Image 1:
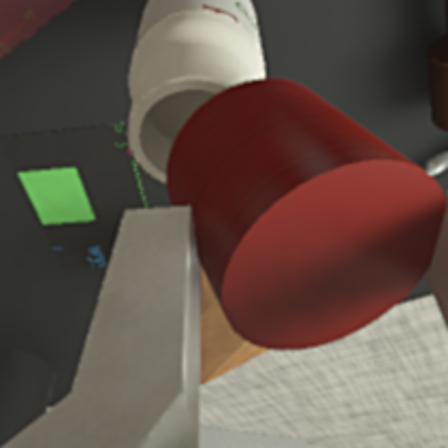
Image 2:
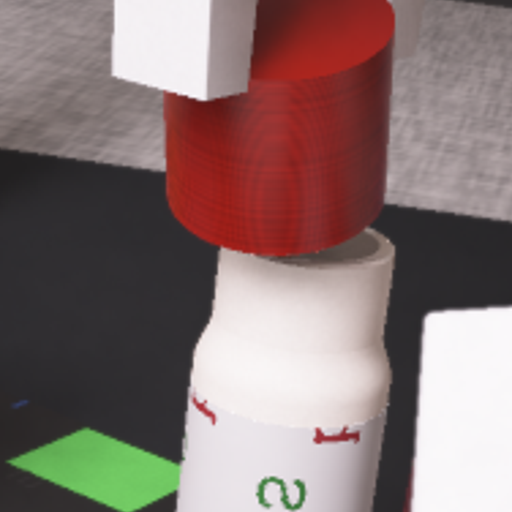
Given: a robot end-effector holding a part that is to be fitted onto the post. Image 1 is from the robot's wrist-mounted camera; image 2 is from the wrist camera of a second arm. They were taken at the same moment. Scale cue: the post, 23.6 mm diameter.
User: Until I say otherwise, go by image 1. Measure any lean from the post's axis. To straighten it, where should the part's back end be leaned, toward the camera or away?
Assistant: It should be leaned away from the camera.

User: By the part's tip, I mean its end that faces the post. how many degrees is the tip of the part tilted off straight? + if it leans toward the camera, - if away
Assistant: -7°

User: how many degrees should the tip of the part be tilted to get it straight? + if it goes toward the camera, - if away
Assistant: +7°

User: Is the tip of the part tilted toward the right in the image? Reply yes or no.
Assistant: no

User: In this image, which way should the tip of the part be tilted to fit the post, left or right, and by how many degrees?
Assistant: Right, 19 degrees

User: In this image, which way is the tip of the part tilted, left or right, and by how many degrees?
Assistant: Left, 19 degrees

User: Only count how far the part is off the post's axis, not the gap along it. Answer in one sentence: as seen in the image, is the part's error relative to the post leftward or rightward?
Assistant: Its error is rightward.

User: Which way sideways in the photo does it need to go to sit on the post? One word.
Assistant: left
